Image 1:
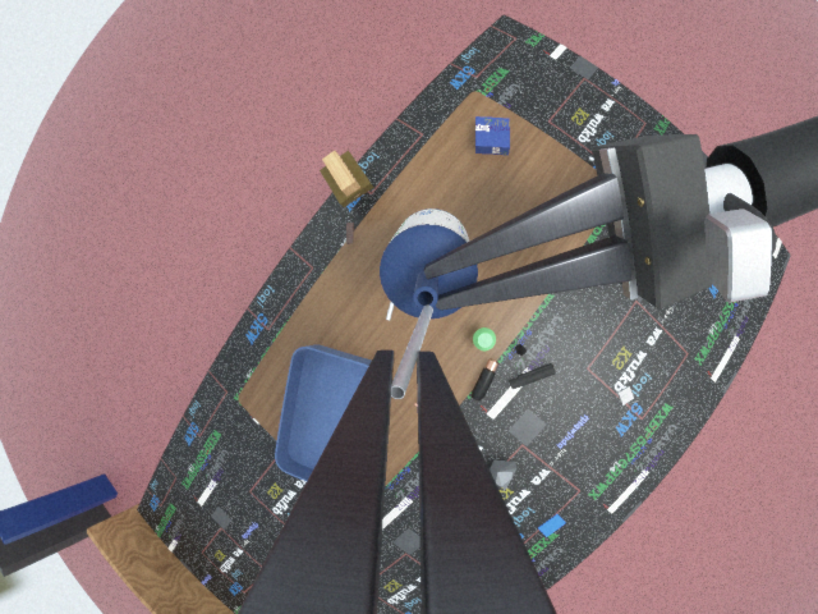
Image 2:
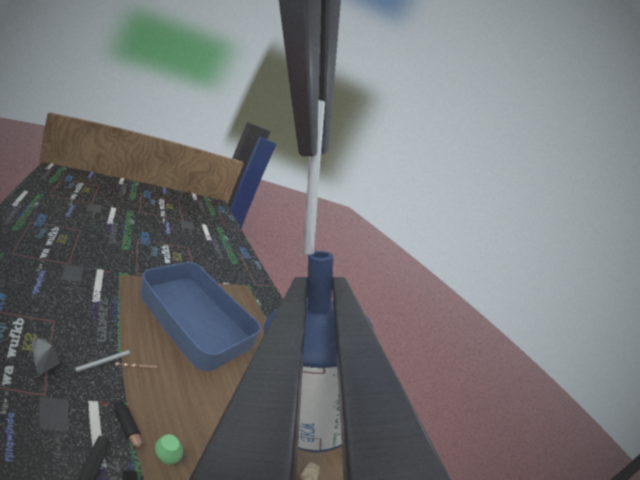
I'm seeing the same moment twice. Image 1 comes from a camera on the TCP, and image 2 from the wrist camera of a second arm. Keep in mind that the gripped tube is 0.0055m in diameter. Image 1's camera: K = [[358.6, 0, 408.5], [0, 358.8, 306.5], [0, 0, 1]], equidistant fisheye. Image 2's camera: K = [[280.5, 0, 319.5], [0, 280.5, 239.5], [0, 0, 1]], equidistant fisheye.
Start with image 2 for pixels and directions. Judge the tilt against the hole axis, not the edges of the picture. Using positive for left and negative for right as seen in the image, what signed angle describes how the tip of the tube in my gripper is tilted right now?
3°
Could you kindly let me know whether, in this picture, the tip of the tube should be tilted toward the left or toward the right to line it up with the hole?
The tip should be tilted toward the right.
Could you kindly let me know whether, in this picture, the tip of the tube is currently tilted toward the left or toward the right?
The tip is tilted toward the left.
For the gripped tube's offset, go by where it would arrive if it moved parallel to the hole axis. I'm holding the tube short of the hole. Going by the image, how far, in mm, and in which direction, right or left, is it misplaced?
6 mm, left
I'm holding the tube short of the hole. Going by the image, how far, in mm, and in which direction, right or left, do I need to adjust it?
6 mm, right
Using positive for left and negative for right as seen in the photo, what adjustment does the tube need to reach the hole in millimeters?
-6 mm
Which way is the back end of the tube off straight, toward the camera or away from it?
Away from the camera, by 5°.
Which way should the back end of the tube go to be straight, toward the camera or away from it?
Toward the camera, by 5°.
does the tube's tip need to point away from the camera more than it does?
yes
